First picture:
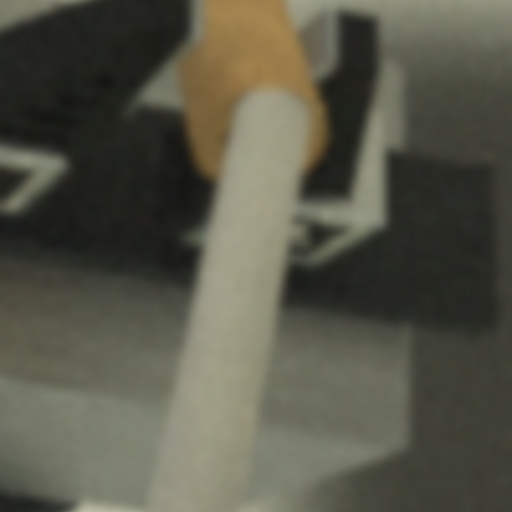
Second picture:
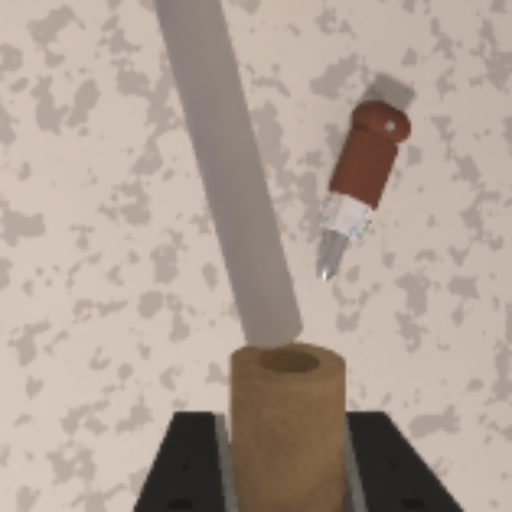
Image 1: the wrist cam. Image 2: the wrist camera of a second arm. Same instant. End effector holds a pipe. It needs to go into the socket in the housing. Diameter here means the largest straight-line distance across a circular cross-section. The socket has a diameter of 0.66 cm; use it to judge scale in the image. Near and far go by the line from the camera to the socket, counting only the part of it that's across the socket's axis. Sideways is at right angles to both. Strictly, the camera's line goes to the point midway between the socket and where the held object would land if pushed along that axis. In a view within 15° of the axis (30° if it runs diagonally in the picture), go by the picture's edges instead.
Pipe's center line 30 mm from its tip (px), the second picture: (206, 76)
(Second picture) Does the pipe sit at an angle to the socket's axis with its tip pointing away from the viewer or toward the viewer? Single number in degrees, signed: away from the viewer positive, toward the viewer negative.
12
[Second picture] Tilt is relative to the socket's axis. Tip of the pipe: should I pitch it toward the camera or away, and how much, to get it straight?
Toward, 12°
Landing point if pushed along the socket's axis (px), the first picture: (269, 103)
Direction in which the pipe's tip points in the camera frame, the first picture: [0.31, -0.67, 0.67]
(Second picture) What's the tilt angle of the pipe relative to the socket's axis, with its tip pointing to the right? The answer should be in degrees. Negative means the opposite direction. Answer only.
13
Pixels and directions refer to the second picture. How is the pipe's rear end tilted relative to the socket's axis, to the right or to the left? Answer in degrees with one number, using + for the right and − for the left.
-13
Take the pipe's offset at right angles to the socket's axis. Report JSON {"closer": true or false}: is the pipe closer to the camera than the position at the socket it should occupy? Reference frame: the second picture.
{"closer": false}
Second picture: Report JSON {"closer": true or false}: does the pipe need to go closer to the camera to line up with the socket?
{"closer": true}
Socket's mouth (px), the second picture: (287, 361)
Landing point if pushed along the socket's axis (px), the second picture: (273, 346)
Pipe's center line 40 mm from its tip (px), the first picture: (199, 481)
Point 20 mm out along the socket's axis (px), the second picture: (289, 174)
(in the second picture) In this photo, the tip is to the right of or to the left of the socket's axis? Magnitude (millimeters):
Left, 1.5 mm
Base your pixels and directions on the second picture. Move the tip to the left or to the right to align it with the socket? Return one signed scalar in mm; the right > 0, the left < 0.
1.5
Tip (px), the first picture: (273, 115)
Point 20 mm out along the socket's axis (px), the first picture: (302, 294)
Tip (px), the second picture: (273, 331)
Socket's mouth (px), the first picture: (259, 139)
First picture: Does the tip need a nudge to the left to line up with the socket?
Yes
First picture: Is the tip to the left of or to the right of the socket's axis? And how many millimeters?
Right, 1.7 mm
